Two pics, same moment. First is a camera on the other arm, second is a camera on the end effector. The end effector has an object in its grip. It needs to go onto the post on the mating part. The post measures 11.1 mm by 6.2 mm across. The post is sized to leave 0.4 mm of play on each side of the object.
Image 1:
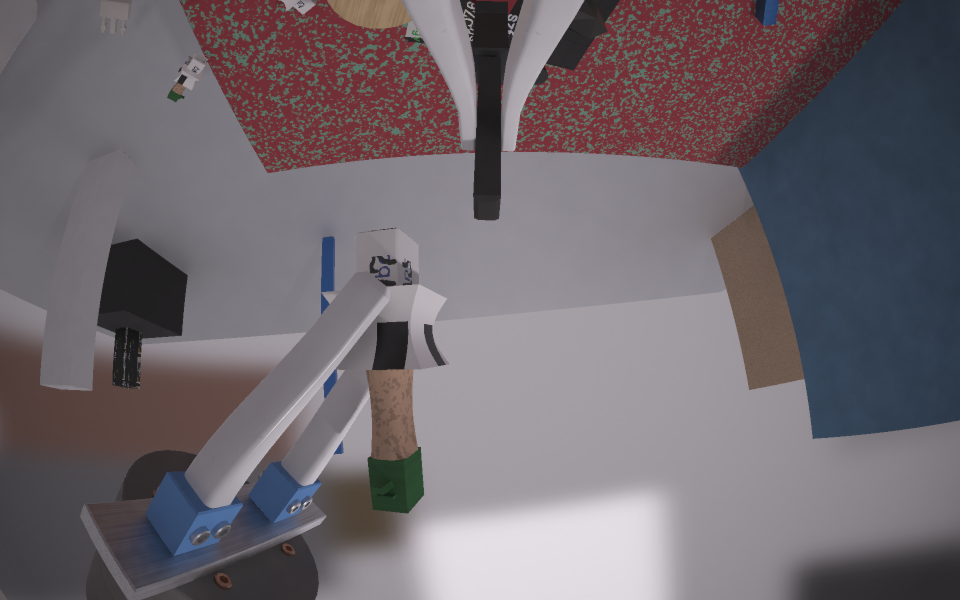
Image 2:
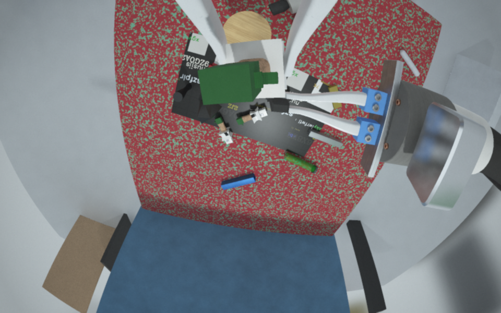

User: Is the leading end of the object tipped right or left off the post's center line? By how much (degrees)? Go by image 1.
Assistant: 5.4 degrees left

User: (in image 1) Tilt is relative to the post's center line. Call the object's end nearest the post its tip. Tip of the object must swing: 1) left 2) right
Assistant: 2

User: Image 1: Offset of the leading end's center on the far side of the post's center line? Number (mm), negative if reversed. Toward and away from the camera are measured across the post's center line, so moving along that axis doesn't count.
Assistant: +16

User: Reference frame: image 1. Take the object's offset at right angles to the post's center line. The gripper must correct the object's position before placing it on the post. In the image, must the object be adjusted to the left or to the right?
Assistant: To the right

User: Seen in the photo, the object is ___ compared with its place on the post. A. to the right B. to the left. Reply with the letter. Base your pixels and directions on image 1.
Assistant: B

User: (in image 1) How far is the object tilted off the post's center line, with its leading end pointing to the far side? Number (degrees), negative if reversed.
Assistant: -8.2

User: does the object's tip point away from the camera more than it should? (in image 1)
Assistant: no

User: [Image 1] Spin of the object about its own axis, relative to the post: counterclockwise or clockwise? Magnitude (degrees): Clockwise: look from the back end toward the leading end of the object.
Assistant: 9.0 degrees counterclockwise
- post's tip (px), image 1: [486, 211]
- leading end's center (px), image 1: [388, 238]
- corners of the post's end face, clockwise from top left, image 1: [478, 201], [495, 202], [494, 220], [478, 220]
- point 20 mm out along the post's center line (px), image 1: [484, 292]
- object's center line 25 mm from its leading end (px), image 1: [389, 332]
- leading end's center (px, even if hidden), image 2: [264, 64]
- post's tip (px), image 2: [280, 107]
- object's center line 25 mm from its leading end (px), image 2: [256, 68]
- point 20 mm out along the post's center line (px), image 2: [284, 116]
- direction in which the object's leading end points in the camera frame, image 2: [0.21, -0.50, 0.84]
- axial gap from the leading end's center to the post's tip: 2 mm
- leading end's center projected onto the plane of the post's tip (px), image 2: [264, 64]
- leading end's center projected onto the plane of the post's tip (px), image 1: [389, 233]
